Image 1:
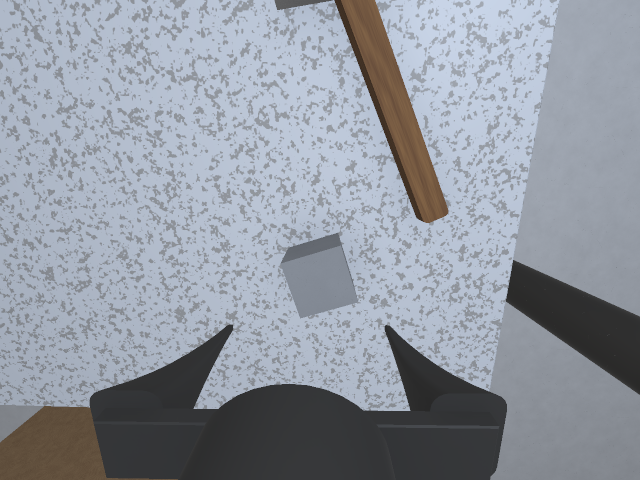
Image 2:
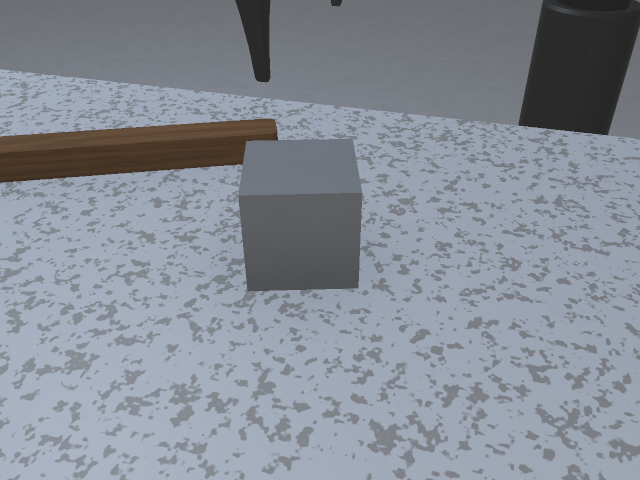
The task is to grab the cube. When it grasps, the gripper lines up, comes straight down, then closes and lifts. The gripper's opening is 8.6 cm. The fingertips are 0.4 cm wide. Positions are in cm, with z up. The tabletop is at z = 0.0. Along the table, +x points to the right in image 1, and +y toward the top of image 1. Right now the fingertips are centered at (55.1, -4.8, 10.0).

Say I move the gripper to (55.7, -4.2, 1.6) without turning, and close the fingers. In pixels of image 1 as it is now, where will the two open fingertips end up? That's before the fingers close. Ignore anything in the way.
(270, 269) and (370, 269)

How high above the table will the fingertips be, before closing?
1.6 cm

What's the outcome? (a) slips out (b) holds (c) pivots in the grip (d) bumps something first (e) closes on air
b

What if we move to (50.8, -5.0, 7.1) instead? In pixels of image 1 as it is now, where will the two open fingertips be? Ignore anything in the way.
(183, 306) and (310, 306)

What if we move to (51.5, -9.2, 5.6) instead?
(208, 348) and (320, 348)

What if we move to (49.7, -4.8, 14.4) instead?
(70, 381) and (274, 382)

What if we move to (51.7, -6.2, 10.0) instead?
(176, 347) and (324, 348)
